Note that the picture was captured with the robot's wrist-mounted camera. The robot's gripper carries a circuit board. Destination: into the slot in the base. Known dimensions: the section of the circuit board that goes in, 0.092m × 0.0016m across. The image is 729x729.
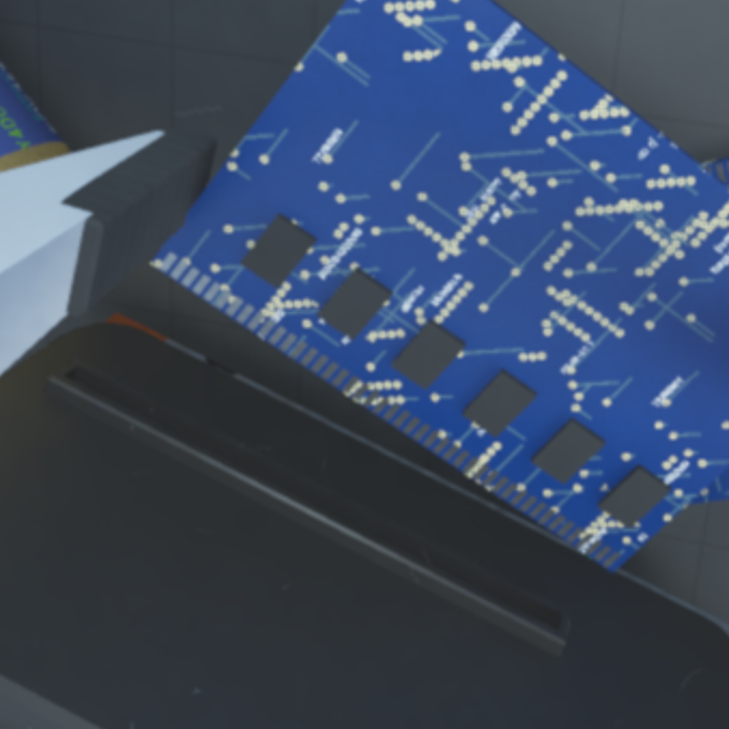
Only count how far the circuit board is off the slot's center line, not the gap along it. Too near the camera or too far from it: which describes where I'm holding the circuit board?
Too near the camera.

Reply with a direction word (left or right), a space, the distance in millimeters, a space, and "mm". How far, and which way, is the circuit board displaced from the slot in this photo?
right 8 mm

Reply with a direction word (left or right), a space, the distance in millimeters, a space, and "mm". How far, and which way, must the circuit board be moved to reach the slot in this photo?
left 8 mm

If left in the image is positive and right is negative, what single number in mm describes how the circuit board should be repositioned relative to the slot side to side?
+8 mm

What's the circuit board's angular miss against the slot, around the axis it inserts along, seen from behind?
8 degrees counterclockwise

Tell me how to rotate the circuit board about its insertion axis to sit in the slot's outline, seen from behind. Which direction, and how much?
Clockwise, 8 degrees

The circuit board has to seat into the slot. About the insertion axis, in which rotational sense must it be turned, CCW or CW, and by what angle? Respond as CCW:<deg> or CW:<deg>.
CW:8

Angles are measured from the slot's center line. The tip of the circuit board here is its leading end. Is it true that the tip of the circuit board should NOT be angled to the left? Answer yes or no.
yes

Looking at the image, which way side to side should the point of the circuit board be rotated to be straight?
Right

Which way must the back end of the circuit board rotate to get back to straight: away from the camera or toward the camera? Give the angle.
Away from the camera, 2°

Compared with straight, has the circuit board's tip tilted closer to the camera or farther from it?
Farther from the camera.
